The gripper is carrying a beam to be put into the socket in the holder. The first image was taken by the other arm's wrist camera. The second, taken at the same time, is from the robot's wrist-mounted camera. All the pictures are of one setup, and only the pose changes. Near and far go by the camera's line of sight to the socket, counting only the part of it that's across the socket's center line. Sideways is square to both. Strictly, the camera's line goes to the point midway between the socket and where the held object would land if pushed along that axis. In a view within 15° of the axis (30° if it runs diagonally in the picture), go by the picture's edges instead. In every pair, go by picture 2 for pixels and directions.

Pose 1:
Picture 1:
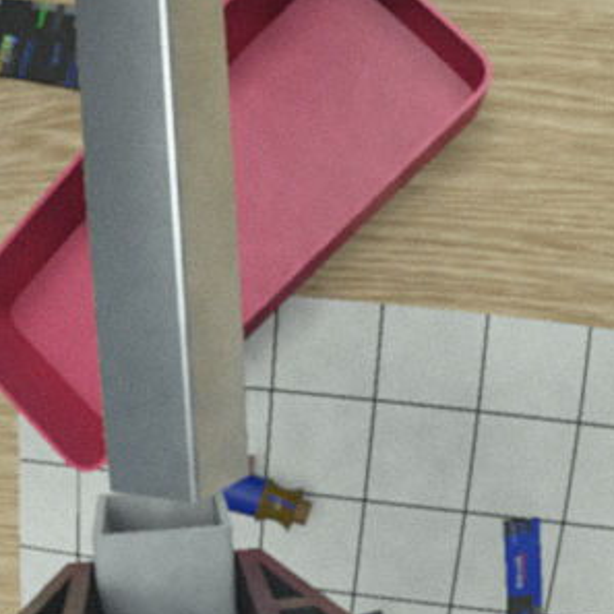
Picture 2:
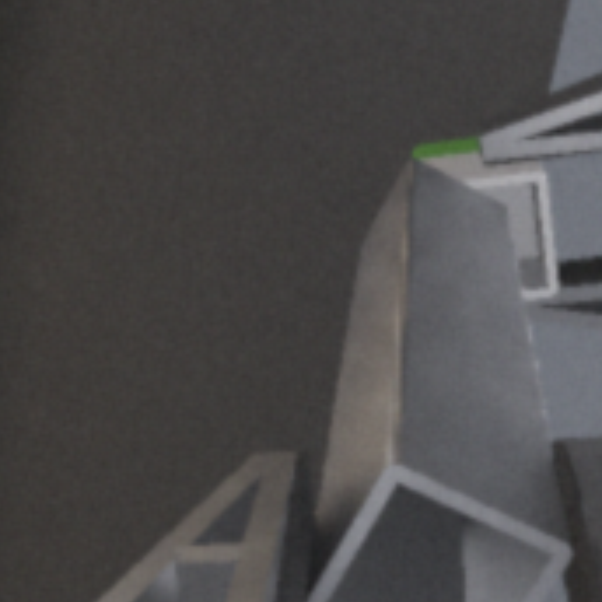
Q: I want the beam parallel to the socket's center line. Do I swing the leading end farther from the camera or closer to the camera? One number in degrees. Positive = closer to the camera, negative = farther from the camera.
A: 0
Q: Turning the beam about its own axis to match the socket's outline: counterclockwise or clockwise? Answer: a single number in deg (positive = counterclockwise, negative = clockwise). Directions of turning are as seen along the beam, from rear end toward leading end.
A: 35
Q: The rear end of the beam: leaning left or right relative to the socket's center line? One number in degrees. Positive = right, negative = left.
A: -1
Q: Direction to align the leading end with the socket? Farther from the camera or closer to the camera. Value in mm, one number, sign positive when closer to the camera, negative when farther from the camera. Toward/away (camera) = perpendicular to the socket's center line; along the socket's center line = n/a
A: -4
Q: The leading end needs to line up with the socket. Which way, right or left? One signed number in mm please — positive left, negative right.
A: -9

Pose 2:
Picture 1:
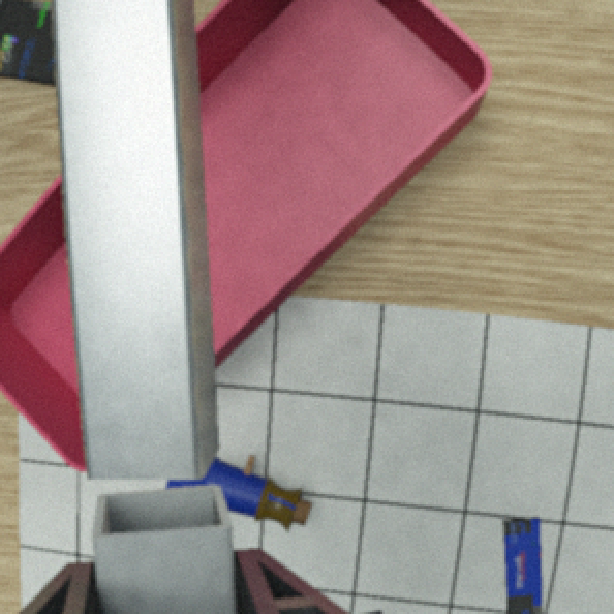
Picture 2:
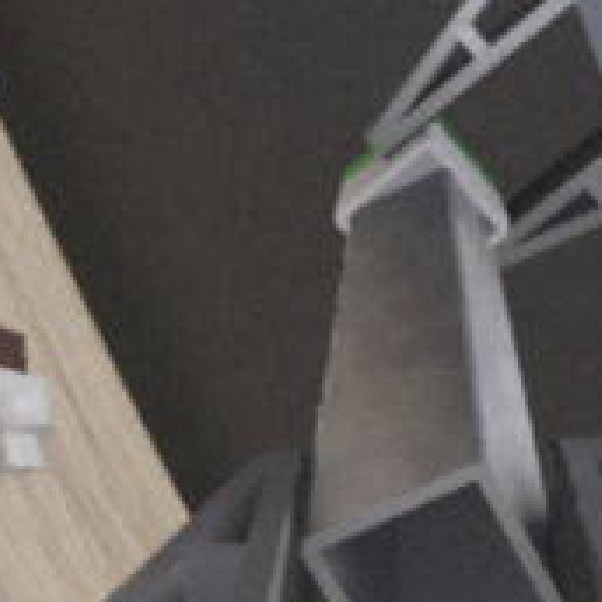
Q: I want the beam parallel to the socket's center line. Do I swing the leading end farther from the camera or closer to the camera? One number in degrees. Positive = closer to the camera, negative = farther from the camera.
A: 0
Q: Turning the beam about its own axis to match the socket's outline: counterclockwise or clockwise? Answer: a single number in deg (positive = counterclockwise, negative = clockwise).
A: 14
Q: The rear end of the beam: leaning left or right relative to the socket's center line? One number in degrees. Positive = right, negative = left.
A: 0
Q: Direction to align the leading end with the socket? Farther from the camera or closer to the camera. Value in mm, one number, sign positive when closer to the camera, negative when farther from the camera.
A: 0
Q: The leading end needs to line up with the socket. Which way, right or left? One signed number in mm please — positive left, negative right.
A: 0

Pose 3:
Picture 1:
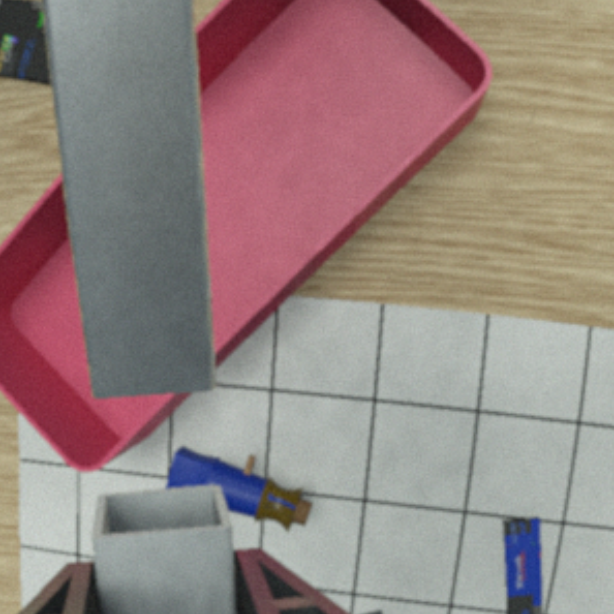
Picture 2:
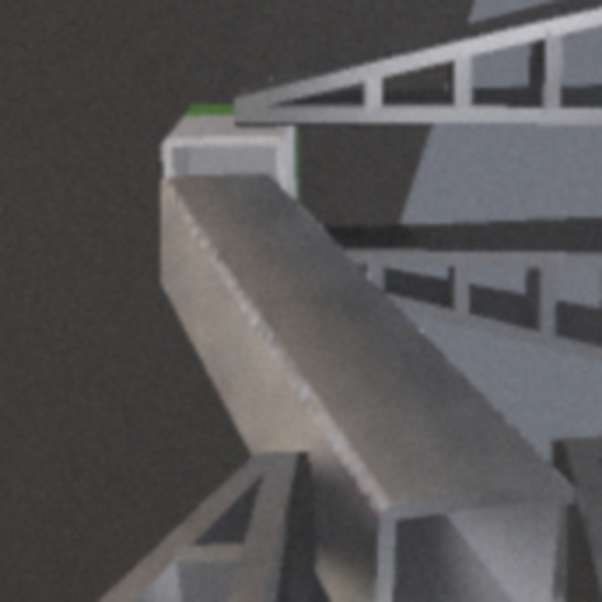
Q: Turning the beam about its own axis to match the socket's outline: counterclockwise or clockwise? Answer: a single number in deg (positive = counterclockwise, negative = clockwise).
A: 3
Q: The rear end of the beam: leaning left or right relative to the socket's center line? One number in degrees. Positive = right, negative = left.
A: 17
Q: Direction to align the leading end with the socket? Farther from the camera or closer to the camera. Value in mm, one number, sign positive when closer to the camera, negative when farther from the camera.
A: -2
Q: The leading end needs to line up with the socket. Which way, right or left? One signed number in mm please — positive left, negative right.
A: 1

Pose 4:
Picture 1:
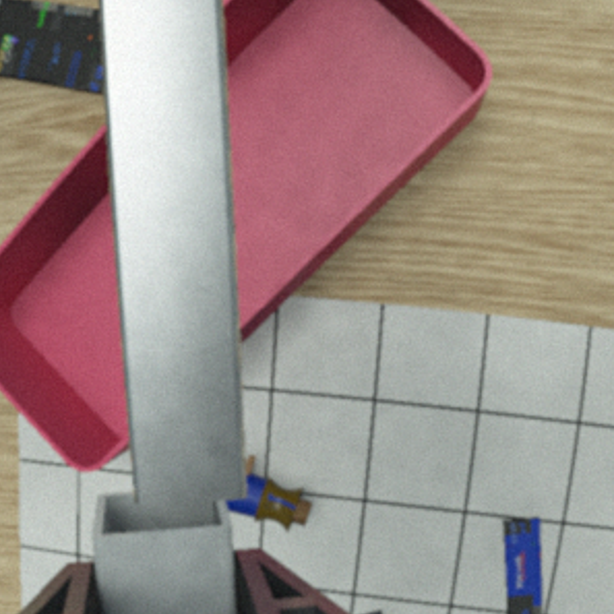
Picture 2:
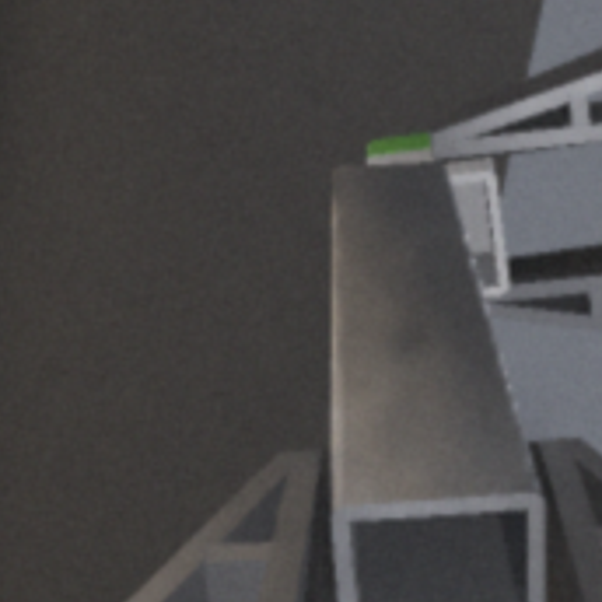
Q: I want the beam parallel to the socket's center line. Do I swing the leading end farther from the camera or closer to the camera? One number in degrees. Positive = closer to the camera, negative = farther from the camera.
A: 0
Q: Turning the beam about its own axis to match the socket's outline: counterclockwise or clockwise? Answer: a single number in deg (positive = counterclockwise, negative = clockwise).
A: 5
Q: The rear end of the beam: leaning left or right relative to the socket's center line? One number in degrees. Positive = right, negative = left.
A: 2
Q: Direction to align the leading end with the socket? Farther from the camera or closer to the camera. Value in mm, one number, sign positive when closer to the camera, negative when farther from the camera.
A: -6
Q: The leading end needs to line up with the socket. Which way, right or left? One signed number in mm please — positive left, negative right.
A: -8
